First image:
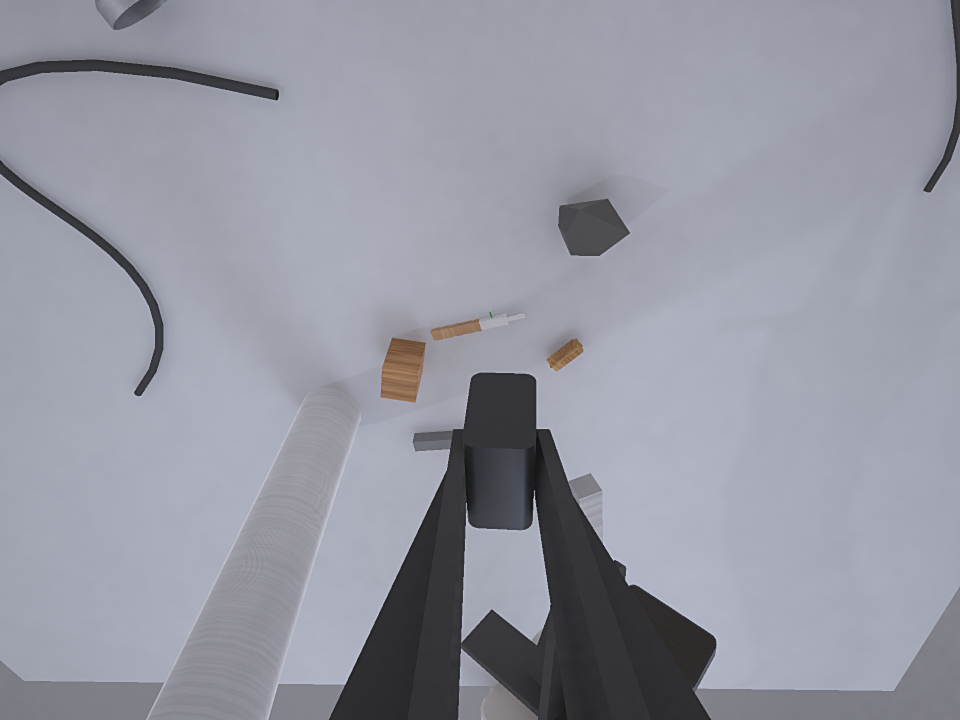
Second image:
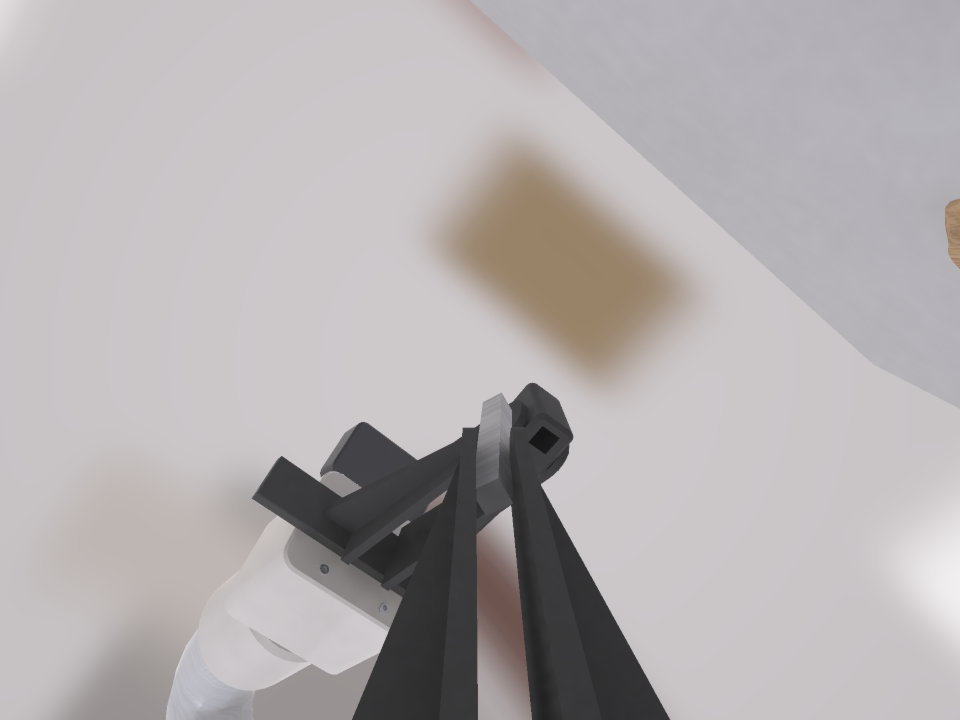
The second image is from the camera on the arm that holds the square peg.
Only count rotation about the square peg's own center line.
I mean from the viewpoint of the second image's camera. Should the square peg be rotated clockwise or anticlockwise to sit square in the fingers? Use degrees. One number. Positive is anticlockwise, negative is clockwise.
-29
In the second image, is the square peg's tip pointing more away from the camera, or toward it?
Away
